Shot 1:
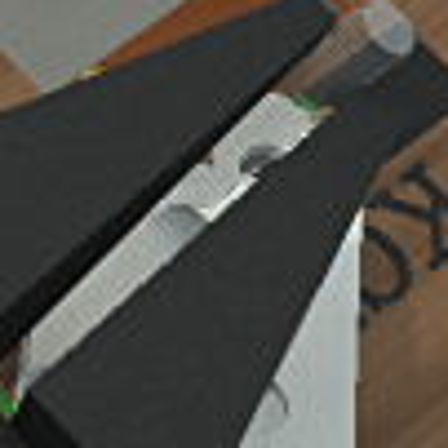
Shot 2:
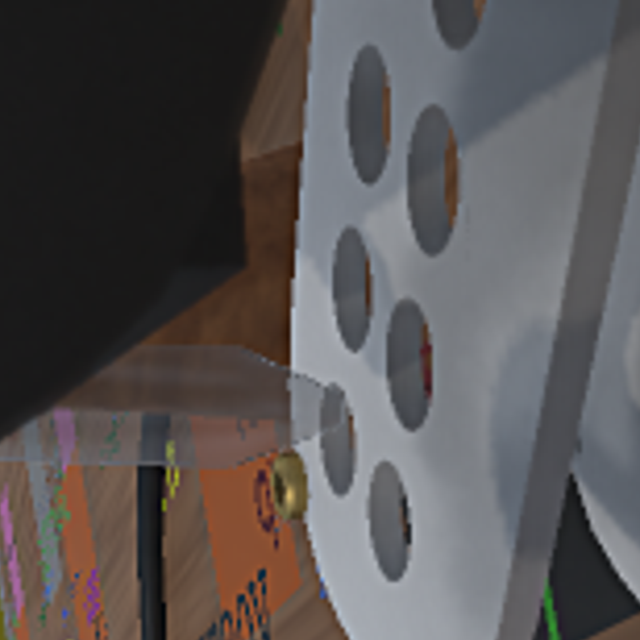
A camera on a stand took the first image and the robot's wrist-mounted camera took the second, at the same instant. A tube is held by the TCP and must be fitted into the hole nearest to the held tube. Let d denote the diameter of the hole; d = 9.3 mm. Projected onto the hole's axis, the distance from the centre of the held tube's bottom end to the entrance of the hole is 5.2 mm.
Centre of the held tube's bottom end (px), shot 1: (170, 202)
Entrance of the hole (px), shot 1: (180, 231)
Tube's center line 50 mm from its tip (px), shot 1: (369, 42)
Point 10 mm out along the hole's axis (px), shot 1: (189, 196)
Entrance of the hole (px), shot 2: (408, 365)
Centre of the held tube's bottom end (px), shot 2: (344, 410)
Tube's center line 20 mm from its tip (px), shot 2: (69, 405)
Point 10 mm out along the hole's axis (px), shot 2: (269, 386)
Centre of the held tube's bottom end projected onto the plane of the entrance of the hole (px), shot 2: (417, 399)
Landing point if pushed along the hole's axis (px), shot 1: (165, 219)

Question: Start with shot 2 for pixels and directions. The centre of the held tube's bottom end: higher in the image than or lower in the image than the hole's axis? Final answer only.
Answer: Lower

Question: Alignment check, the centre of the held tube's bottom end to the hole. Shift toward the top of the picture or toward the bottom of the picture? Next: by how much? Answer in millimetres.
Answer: Up, 2 mm

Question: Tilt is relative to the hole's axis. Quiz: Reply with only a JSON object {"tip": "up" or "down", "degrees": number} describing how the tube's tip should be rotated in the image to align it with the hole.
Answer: {"tip": "up", "degrees": 9}

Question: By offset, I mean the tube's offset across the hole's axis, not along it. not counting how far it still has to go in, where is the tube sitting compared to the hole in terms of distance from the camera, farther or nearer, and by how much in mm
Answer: nearer, 1 mm

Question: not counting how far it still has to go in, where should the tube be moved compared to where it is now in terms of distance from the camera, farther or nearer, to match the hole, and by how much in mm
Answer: farther, 1 mm

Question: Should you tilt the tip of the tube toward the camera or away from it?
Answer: away

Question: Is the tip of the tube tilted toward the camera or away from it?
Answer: toward
